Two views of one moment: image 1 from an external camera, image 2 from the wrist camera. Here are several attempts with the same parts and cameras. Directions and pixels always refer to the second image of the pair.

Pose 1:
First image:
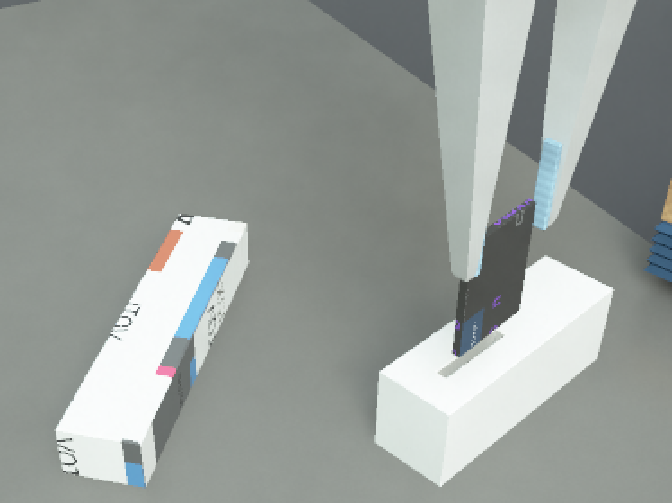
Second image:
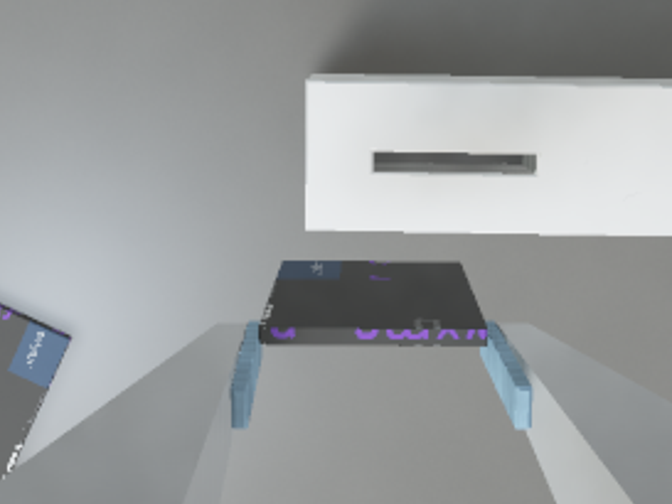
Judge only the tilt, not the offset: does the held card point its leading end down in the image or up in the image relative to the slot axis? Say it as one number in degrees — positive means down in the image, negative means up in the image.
0

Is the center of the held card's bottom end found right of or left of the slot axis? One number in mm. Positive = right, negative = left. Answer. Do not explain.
-13

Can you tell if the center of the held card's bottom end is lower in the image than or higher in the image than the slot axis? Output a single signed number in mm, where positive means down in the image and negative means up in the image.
12

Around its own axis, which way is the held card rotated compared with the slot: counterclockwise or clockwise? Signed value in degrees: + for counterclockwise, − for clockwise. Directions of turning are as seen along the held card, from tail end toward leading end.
1

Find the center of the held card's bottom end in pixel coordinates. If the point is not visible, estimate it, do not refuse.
(371, 268)

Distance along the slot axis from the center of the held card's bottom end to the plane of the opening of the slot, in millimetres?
21 mm

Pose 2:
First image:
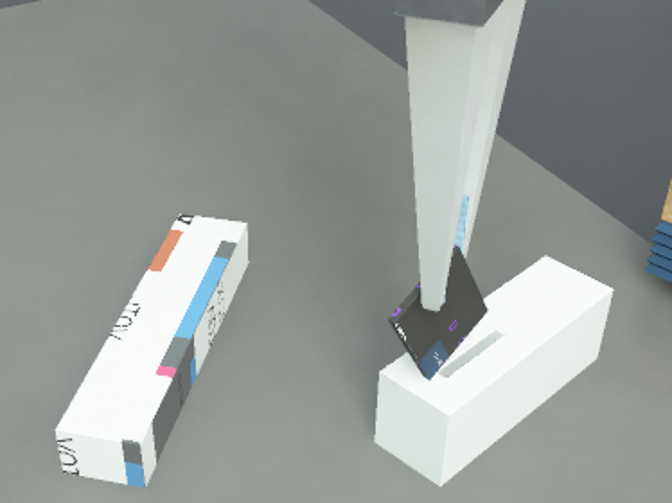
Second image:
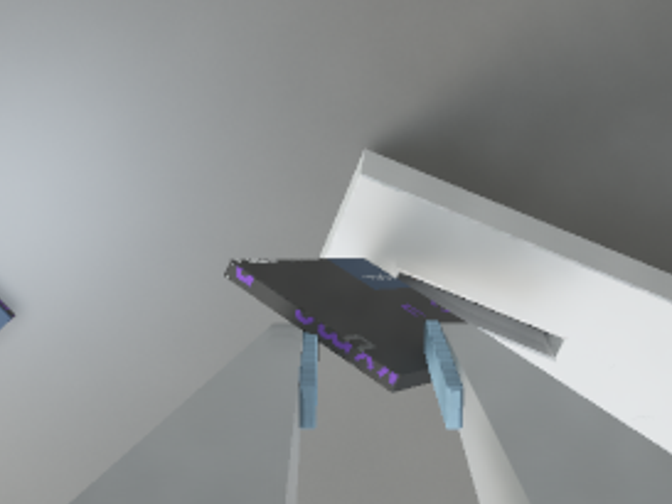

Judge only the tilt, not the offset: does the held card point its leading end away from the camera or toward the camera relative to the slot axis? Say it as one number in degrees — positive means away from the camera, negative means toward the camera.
19

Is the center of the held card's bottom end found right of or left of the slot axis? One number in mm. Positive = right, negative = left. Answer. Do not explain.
-6

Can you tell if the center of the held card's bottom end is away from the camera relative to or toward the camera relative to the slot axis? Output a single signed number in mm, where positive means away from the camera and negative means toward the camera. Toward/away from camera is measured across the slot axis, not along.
-4

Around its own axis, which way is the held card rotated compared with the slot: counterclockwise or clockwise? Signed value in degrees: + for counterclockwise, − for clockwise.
-3

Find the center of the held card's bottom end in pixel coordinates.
(432, 309)

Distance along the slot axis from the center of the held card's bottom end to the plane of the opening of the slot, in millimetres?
7 mm

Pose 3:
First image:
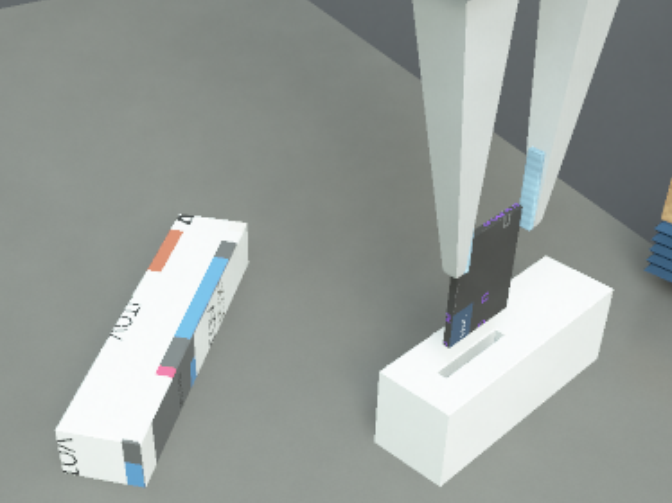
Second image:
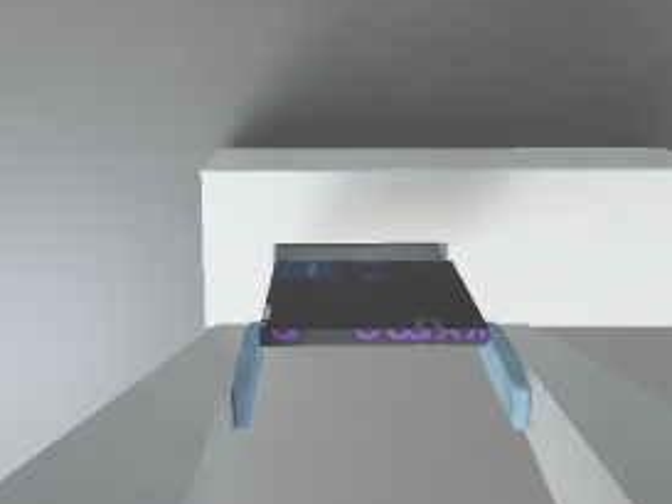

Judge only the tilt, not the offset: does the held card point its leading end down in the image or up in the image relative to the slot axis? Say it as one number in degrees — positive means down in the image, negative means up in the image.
0

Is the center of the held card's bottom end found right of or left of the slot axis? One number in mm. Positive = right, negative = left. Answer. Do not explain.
0

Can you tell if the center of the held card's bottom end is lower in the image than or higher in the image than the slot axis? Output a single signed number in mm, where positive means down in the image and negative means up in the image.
0

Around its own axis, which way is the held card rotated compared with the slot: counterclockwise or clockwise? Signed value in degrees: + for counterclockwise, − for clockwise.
0

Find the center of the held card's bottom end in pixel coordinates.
(363, 268)

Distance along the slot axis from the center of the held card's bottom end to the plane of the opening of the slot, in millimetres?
9 mm
